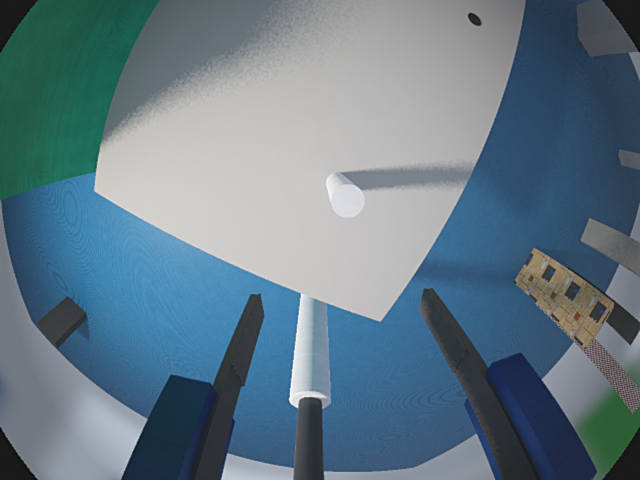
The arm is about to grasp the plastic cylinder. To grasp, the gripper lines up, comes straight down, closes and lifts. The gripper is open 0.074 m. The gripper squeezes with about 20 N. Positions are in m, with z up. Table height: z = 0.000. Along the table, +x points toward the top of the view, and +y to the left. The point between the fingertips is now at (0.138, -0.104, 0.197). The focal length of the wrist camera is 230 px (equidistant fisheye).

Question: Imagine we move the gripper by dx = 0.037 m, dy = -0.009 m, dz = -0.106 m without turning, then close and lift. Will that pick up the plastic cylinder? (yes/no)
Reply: yes

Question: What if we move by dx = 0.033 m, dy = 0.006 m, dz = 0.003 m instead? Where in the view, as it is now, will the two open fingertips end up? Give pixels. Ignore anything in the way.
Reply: (236, 240) and (424, 236)

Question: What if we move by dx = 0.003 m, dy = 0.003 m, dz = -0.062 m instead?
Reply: (277, 247) and (383, 245)

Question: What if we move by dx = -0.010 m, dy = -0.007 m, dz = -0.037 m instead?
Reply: (289, 281) and (407, 277)

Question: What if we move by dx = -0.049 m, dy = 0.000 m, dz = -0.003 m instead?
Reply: (275, 366) and (399, 361)

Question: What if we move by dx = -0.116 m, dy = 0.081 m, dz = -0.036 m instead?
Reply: (206, 372) and (282, 380)

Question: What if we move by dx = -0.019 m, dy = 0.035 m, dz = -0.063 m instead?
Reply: (238, 273) and (336, 272)

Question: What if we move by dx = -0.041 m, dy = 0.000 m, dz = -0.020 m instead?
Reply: (278, 338) and (395, 334)

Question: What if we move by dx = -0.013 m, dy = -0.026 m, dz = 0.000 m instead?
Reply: (320, 327) and (457, 315)
